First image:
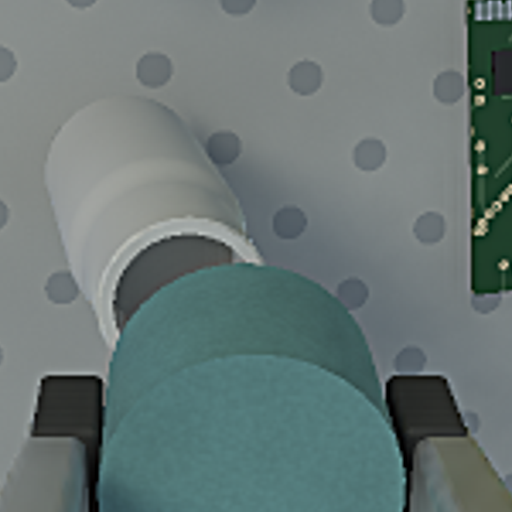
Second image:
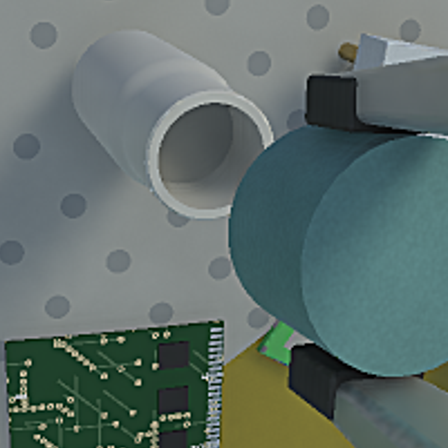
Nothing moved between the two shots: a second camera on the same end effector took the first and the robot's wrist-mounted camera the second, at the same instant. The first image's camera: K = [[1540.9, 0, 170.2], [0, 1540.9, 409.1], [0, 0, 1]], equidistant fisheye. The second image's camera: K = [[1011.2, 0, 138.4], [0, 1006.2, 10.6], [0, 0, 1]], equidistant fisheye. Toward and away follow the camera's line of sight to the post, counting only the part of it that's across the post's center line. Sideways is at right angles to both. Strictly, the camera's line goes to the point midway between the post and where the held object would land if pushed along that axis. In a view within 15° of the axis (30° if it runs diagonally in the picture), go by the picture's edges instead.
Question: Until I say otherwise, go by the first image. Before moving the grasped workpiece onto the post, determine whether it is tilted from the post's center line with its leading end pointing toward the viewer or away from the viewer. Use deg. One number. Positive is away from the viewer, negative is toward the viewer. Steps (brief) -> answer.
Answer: Leading end at (241, 388)
20 mm back along its center line: (249, 467)
If it were straight, that would be at (279, 466)
The difference has a component of 10.7 px toward the viewer
At about 8.25 px/mm, that's 10.7 / 8.25 = 1.3 mm
Its rear end leans asin(1.3 / 20) = 4° that way, so its leading end points away from the viewer
Answer: 4
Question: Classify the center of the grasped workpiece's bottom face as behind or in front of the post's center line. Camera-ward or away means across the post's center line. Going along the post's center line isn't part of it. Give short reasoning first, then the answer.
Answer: The first image: leading end at (241, 388), post at (185, 302)
The second image: leading end at (325, 225), post at (211, 157)
Let g be the gap along the axis, d the offset away from the first image's camera, and s the offset to the right in the first image
s ≈ 1.8 mm
In the first image it looks 11.8 mm out along the axis: 0.39 g + 0.92 d - 0.01 s = 11.8
In the second image it looks 19.7 mm out along the axis: 0.4 g - 0.45 d + 0.8 s = 19.7
Solving: g = 40.7 mm, d = -4.4 mm
Answer: in front
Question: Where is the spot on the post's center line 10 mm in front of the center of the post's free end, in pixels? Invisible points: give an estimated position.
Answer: (197, 329)
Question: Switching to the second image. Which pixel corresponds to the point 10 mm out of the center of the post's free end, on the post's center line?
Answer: (229, 171)
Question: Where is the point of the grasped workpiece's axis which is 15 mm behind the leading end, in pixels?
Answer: (372, 243)
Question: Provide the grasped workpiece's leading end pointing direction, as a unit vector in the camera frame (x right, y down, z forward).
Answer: [-0.25, 0.03, 0.97]
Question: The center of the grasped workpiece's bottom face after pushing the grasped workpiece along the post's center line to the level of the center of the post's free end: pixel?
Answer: (236, 156)
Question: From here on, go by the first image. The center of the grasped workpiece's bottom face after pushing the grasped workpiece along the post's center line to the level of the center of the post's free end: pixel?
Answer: (183, 270)
